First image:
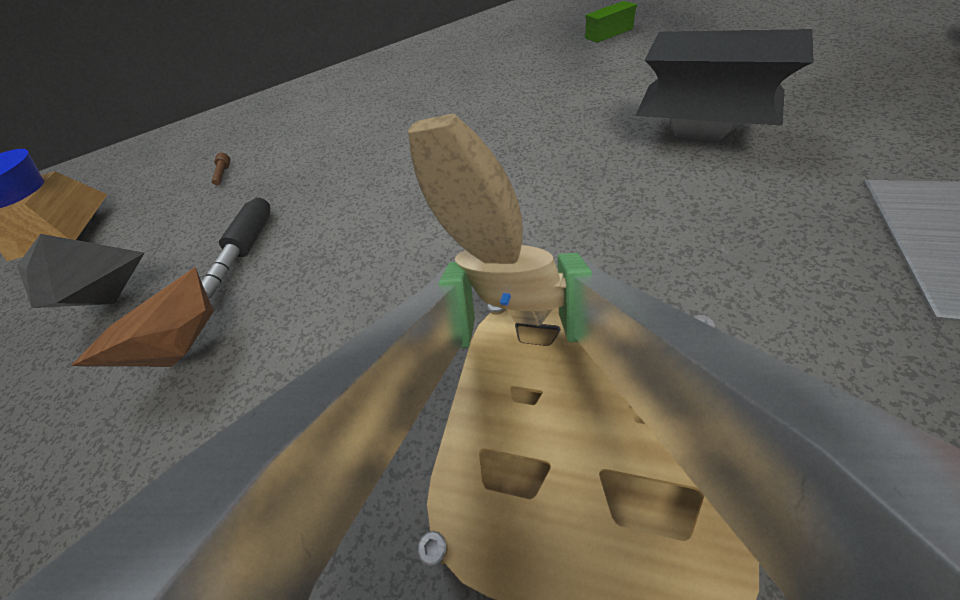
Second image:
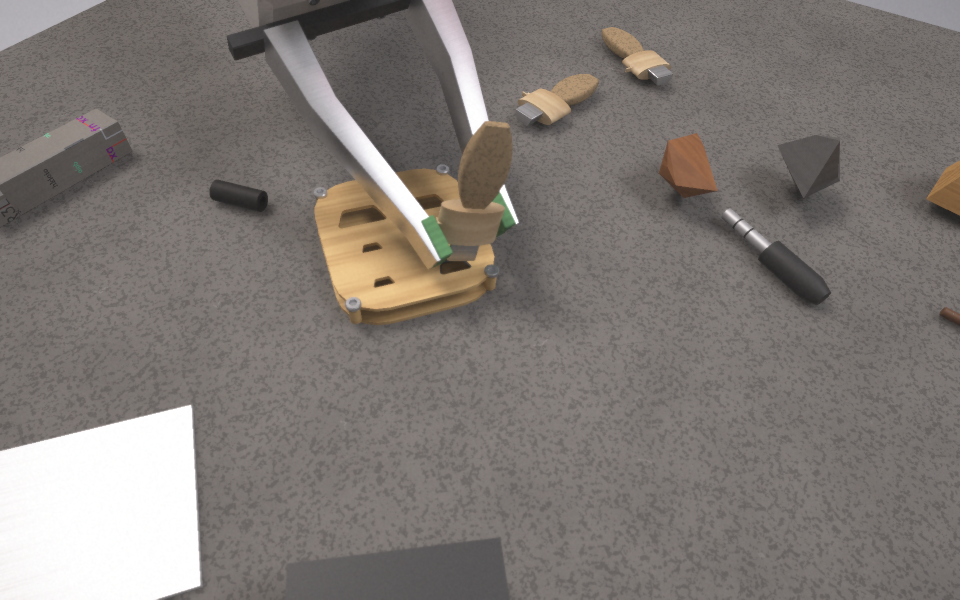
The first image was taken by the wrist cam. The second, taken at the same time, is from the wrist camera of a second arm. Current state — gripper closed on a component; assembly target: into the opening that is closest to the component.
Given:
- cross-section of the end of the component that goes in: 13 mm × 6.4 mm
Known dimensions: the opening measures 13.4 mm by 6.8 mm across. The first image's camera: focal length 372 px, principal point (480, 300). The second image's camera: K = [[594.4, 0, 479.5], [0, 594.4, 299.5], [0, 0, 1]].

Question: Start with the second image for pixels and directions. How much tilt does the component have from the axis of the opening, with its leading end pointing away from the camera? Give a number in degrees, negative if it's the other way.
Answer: -8.2
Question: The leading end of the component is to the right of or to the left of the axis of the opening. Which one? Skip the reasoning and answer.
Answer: Right
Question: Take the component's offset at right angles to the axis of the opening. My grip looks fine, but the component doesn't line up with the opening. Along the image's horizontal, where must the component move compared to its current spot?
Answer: To the left of it.
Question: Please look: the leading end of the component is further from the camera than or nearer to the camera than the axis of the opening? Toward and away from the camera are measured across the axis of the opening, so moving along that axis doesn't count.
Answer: Nearer
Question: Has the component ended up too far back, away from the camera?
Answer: No
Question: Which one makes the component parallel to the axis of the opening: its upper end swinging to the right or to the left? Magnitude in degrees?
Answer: 9.8° left
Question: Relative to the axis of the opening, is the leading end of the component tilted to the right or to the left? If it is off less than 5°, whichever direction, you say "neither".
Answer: Left
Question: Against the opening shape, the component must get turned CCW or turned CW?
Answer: CCW
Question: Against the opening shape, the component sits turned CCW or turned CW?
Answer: CW
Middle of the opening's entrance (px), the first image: (536, 333)
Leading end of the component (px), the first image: (530, 315)
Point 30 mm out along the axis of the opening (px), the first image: (531, 269)
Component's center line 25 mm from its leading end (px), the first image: (503, 263)
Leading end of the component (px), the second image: (459, 256)
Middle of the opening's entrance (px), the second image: (453, 264)
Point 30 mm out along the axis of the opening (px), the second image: (455, 216)
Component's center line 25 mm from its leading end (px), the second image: (472, 210)
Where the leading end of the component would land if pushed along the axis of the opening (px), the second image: (458, 266)
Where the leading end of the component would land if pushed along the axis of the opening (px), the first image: (531, 328)
